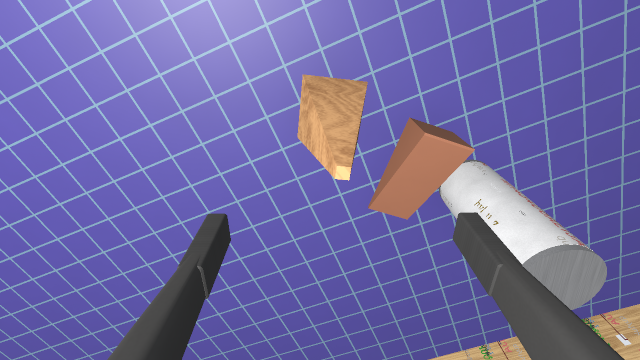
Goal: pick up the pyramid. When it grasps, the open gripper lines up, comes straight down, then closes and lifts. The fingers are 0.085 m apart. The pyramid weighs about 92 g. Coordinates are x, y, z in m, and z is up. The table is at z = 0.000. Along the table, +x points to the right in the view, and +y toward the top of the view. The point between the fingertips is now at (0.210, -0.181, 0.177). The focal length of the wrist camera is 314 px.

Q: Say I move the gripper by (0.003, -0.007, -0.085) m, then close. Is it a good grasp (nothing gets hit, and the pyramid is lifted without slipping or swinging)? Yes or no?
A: Yes
